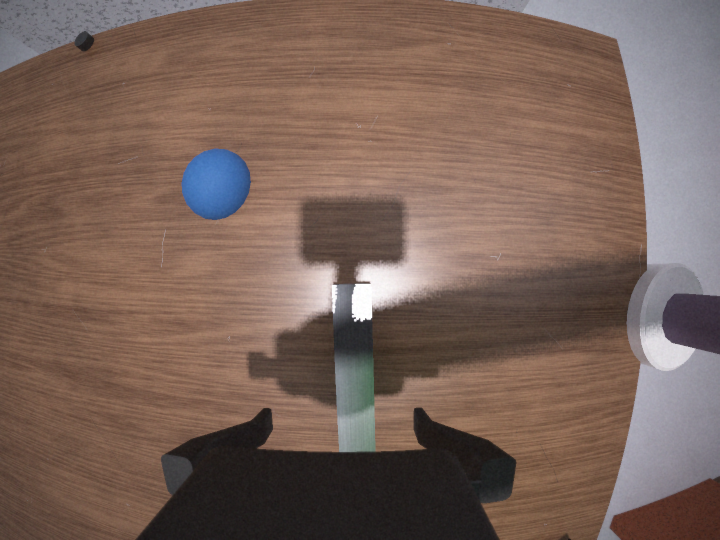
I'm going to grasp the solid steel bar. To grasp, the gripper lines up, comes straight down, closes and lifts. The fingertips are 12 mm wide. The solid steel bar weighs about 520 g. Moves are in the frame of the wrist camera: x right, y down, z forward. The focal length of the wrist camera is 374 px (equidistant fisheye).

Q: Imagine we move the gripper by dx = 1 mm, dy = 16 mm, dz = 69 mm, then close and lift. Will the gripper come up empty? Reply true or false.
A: false

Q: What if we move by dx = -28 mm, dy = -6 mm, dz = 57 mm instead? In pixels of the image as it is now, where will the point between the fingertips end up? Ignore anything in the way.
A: (301, 375)

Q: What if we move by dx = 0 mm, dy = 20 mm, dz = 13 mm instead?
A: (343, 446)
